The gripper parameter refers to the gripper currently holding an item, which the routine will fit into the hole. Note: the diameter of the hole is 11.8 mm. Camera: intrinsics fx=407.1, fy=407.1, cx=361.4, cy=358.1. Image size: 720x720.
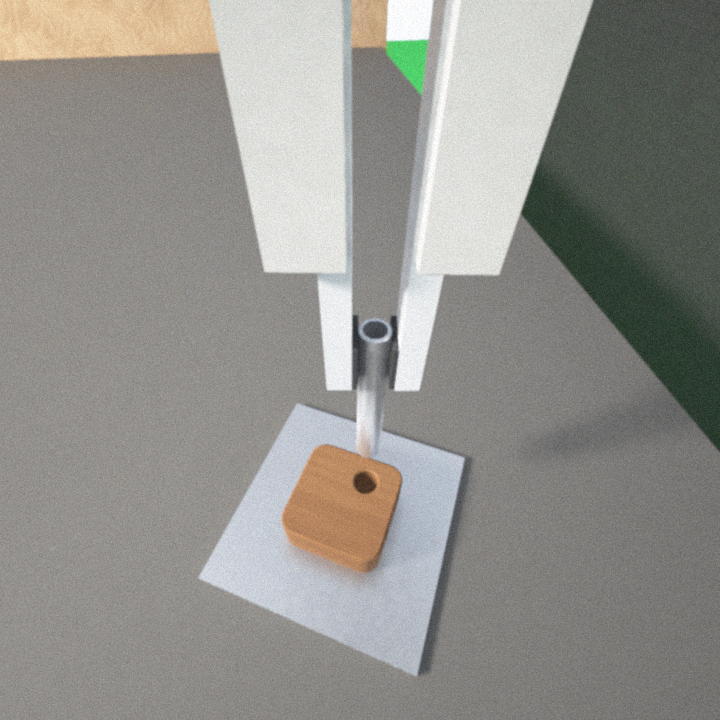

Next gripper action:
It's lined up and straight, so push it straight in.
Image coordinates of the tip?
(368, 447)
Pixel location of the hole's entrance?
(366, 481)
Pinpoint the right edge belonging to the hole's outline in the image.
(377, 482)
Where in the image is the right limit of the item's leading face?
(379, 448)
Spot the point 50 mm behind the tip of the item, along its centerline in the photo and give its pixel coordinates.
(372, 377)
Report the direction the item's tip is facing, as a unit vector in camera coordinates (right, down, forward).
[-0.02, 0.64, 0.76]
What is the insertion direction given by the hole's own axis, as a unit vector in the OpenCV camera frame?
[-0.01, 0.65, 0.76]
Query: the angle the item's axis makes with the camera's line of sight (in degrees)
28°
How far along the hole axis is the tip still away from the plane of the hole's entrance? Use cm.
3.55 cm
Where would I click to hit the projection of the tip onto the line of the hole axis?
(367, 447)
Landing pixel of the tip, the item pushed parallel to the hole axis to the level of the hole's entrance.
(366, 481)
